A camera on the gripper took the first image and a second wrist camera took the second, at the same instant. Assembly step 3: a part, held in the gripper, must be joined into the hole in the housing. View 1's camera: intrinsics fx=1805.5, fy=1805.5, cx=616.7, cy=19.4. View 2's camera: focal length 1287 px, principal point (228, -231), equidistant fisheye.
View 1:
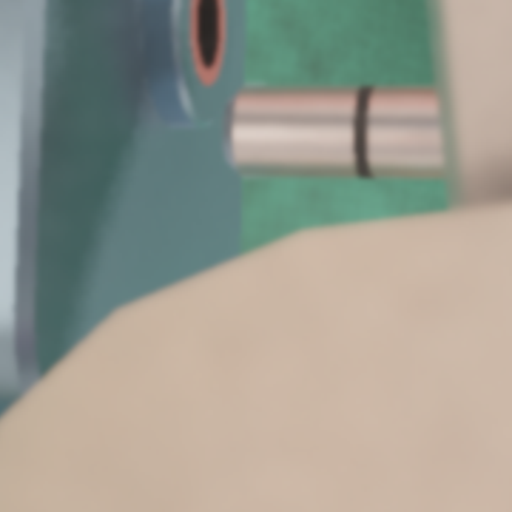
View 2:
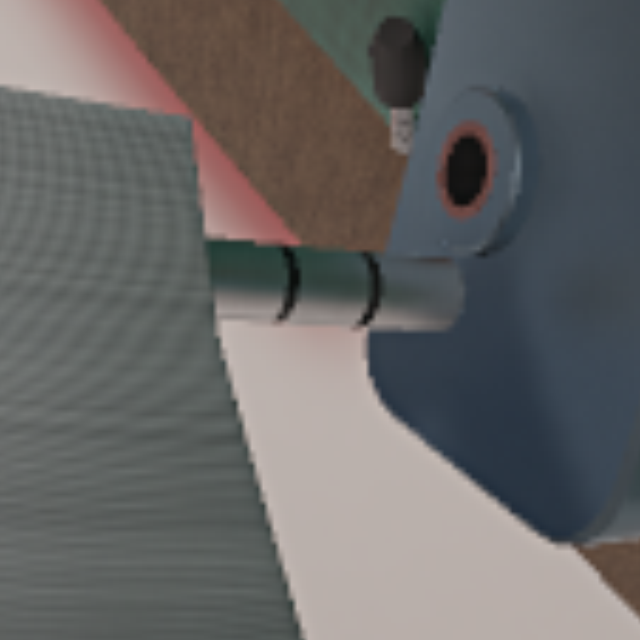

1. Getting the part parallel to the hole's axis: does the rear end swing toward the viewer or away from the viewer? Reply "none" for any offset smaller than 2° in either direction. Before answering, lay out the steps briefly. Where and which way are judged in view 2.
Leading end at (450, 294)
20 mm back along its center line: (239, 280)
If it were straight, that would be at (238, 281)
The difference has a component of 1.2 px toward the viewer
At about 5.67 px/mm, that's 1.2 / 5.67 = 0.2 mm
Its rear end leans asin(0.2 / 20) = 1° that way, so its leading end points away from the viewer
So: none
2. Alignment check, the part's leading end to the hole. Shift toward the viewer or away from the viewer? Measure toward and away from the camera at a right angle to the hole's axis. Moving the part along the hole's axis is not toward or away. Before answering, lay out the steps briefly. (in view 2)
View 2: leading end at (450, 294), hole at (465, 170)
View 1: leading end at (231, 130), hole at (207, 24)
Let g be the gap along the axis, d the offset away from view 2's camera, and s the offset downward in view 2
s ≈ 11.1 mm
In view 2 it looks -0.1 mm out along the axis: 0.82 g + 0.57 d - 0.03 s = -0.1
In view 1 it looks 7.3 mm across the axis (down is positive): -0.99 d + 0.15 s = 7.3
Solving: g = 4.2 mm, d = -5.7 mm
So: away
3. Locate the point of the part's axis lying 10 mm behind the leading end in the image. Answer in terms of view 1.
(376, 131)
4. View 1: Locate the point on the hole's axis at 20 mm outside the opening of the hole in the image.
(476, 23)
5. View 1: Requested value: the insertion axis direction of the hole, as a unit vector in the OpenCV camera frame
[-1.00, 0.00, 0.05]
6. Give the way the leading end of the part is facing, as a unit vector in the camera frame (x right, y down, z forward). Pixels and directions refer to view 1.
[-1.00, -0.01, 0.04]
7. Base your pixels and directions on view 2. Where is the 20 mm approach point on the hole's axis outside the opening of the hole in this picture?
(271, 147)
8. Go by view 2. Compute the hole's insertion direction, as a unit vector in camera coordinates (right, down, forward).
[0.90, 0.24, 0.37]
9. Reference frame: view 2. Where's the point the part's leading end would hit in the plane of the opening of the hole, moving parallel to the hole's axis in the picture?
(491, 296)
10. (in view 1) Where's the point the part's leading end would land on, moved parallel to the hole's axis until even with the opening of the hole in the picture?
(168, 130)
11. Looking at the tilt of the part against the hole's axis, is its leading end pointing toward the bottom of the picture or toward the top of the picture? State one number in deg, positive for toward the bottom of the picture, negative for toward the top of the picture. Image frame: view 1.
-1
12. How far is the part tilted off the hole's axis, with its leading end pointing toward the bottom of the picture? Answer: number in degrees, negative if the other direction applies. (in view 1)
-1
